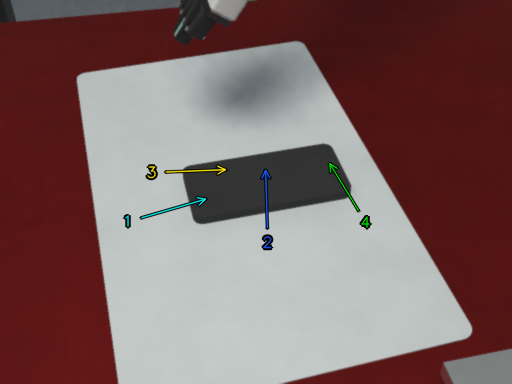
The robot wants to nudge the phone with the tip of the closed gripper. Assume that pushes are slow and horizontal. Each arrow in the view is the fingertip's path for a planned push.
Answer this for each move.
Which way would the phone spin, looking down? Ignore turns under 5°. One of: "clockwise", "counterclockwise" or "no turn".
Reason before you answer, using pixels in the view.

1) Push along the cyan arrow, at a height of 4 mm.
Center of mass: (265, 181)
Path: (141, 217) to (205, 199)
Looking along the push, its line passes 1 mm left of the center of mass.
That leaves almost no lever to turn it.
Answer: no turn
